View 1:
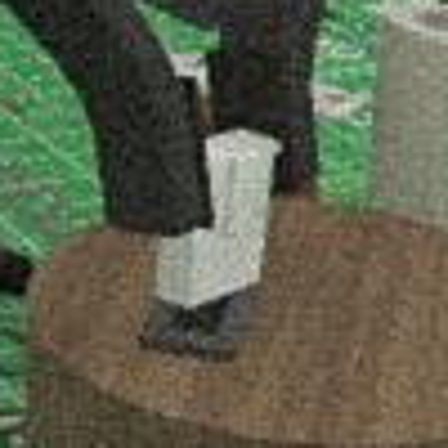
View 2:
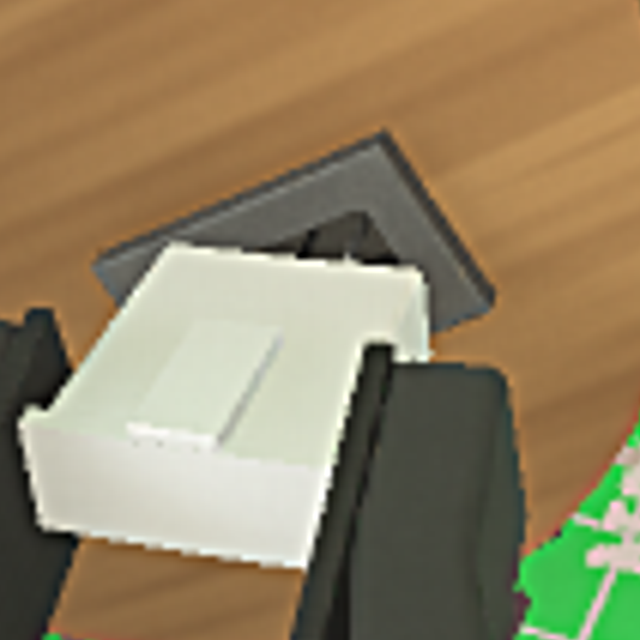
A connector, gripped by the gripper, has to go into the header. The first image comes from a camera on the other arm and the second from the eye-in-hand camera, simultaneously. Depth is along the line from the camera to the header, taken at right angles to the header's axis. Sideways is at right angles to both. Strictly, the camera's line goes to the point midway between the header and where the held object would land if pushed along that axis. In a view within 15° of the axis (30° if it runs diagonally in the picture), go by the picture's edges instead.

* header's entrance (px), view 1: [202, 307]
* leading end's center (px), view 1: [207, 287]
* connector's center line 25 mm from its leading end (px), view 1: [221, 158]
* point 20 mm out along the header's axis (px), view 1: [209, 207]
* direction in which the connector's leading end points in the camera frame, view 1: [-0.03, 0.92, 0.38]
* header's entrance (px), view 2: [284, 294]
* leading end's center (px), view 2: [297, 301]
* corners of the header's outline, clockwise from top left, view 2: [153, 293], [362, 206], [421, 292], [212, 375]
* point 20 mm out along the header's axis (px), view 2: [219, 429]
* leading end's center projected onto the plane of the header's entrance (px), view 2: [314, 264]
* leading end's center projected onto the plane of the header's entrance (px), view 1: [205, 317]
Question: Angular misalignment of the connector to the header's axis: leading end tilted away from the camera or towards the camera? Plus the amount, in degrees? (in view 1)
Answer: towards, 2°
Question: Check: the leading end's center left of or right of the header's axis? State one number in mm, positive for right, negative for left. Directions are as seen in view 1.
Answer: 0.7
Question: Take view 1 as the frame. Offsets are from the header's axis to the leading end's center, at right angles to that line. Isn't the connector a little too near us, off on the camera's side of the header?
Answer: Yes
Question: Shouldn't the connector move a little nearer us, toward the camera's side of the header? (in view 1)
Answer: No
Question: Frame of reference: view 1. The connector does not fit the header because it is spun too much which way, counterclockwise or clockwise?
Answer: clockwise
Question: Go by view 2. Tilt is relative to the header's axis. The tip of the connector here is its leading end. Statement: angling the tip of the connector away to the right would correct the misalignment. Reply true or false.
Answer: false
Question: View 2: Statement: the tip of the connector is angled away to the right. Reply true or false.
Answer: true
